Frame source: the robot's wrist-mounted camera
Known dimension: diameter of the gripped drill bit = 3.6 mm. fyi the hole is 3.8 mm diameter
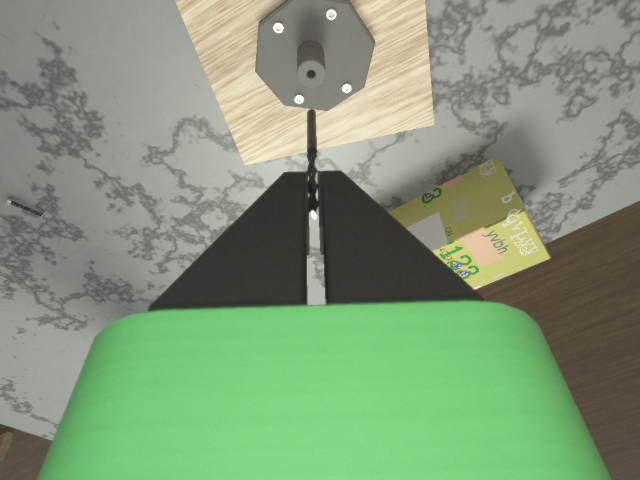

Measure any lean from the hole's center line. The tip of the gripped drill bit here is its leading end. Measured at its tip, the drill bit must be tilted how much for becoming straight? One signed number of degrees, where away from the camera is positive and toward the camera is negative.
-2°
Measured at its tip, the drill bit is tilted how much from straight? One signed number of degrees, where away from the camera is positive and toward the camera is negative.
+2°
